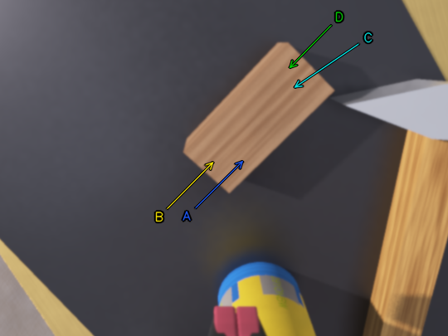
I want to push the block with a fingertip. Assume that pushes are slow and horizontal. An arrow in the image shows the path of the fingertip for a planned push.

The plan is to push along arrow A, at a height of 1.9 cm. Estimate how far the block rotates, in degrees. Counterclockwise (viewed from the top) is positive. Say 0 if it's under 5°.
15
